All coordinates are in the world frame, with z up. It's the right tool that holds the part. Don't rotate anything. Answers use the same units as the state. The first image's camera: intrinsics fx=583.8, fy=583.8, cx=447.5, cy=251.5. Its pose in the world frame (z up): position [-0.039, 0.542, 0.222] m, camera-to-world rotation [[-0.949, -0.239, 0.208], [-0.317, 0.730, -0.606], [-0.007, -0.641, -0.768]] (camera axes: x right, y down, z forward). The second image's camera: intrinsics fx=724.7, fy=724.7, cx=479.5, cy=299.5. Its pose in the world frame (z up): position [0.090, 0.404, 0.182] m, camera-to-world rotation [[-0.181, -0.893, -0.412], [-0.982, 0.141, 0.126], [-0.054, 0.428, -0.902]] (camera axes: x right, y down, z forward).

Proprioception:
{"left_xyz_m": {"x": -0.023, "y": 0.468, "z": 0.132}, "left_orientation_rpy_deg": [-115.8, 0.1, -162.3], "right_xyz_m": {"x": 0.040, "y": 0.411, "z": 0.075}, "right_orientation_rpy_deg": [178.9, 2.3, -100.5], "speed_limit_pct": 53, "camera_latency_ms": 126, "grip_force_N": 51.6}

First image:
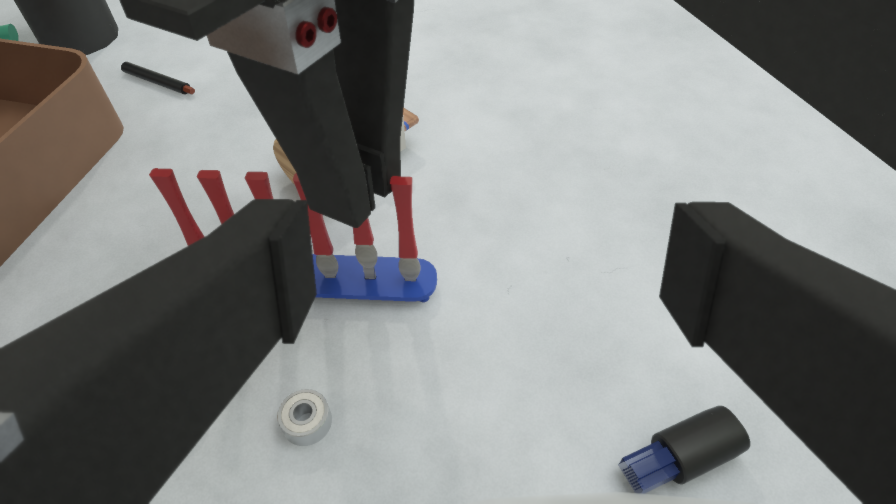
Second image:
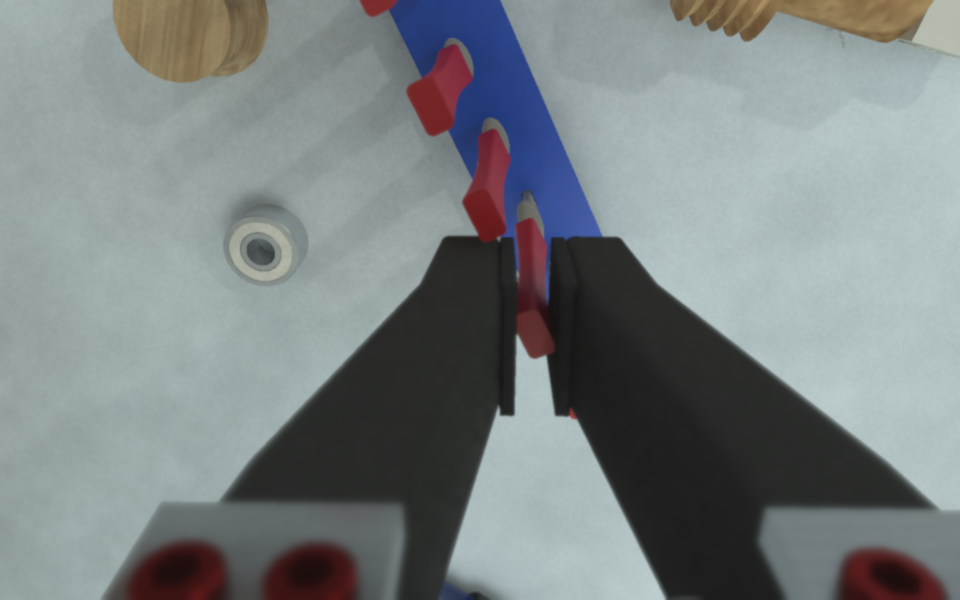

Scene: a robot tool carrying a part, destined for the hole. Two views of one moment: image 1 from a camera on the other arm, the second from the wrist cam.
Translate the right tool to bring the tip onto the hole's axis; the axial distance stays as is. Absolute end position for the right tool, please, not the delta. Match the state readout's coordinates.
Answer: {"x": 0.040, "y": 0.411, "z": 0.075}
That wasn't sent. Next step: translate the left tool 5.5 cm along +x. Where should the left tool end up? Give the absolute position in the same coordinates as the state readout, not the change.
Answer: {"x": 0.032, "y": 0.468, "z": 0.132}
